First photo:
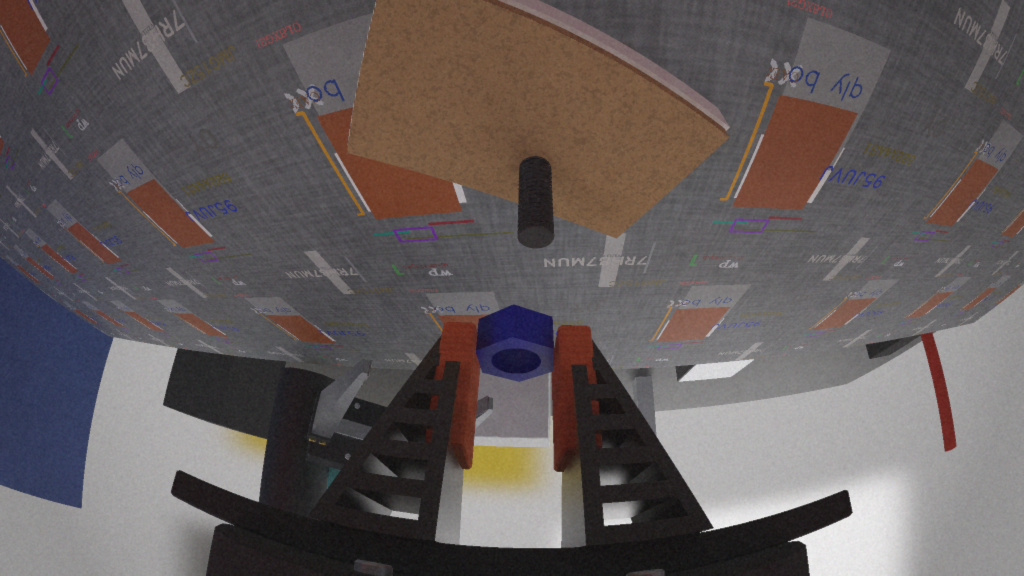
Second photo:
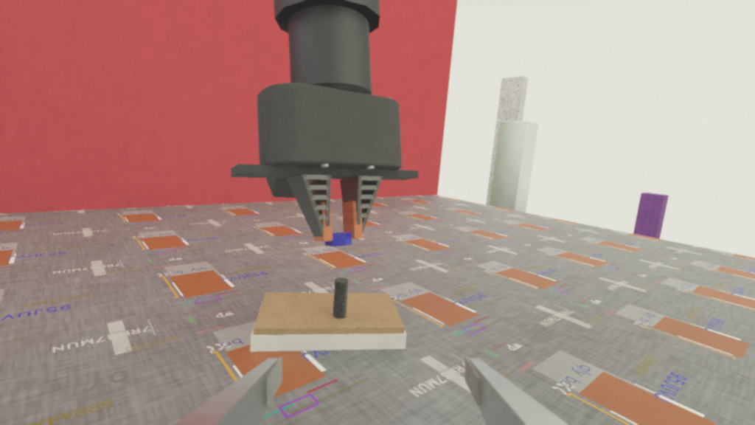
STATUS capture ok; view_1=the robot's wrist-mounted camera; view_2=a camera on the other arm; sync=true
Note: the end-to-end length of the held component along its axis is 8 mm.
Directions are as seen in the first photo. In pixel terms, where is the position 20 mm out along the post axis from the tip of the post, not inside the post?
(535, 307)
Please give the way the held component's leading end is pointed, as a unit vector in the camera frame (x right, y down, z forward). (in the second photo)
[0.05, 1.00, -0.01]
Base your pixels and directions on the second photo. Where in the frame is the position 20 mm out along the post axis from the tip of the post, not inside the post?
(343, 252)
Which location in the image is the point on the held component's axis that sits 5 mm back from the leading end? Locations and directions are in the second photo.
(338, 238)
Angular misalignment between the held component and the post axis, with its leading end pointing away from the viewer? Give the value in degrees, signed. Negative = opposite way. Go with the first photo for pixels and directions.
13
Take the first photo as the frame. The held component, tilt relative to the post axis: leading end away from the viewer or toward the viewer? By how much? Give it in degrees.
13° away
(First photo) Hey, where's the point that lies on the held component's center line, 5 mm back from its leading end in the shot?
(516, 347)
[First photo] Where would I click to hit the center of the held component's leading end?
(517, 329)
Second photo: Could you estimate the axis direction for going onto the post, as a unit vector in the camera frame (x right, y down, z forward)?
[-0.07, 0.98, 0.17]
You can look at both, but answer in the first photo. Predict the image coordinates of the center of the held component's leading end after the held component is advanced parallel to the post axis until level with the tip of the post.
(519, 238)
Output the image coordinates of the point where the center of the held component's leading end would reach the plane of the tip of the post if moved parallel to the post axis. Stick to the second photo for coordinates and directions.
(336, 280)
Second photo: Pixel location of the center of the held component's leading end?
(338, 245)
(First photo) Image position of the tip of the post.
(535, 238)
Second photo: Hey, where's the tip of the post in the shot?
(341, 279)
